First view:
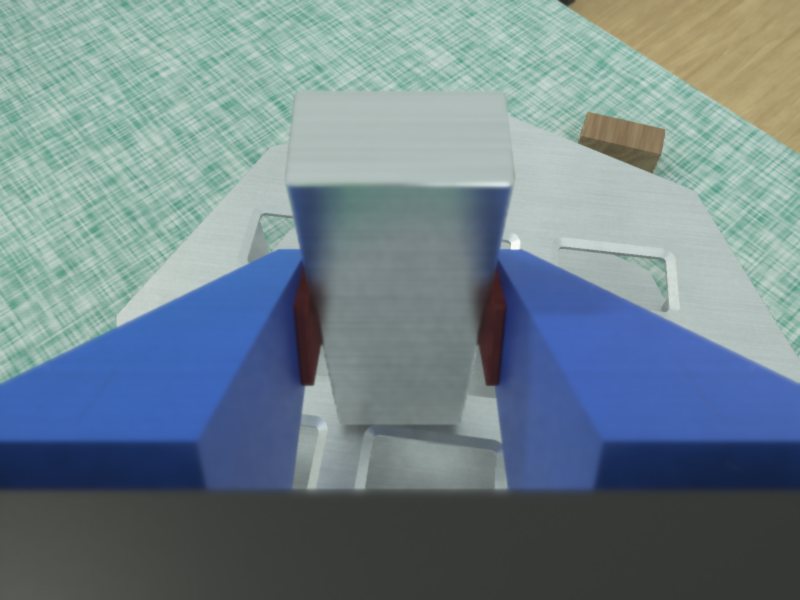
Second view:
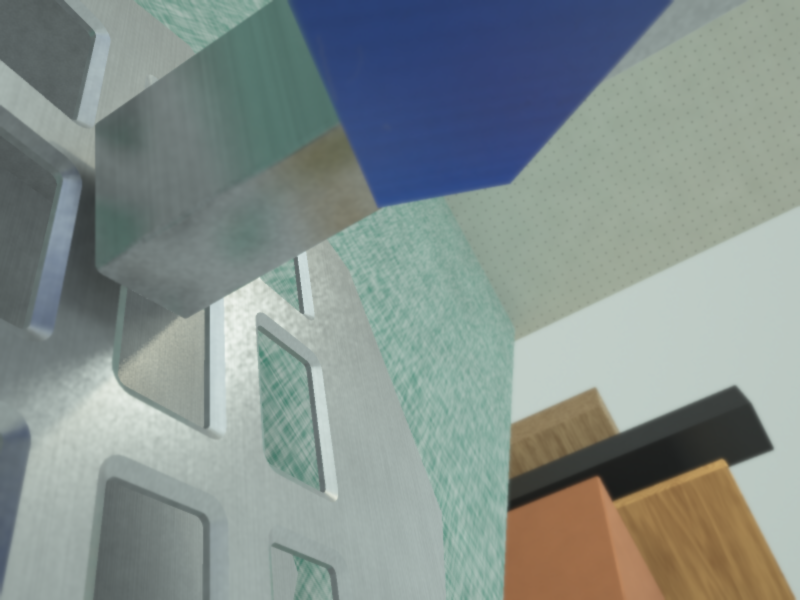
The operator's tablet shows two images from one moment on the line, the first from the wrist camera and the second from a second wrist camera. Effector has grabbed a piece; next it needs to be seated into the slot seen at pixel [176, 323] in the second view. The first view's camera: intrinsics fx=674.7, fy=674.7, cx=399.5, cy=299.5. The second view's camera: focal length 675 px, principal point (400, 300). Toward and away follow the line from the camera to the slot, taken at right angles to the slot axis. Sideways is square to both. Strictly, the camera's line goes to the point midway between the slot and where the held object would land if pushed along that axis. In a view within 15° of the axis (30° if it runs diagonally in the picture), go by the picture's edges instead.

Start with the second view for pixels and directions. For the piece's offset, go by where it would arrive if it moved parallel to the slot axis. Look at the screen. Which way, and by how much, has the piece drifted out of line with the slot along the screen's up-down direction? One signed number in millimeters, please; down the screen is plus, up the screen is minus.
-14.3 mm
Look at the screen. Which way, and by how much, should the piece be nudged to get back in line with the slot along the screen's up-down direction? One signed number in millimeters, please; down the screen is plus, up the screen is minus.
+14.3 mm
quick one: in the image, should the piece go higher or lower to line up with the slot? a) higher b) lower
b
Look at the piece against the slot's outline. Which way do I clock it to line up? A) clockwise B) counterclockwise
A
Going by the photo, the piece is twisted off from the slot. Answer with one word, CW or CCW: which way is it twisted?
CCW
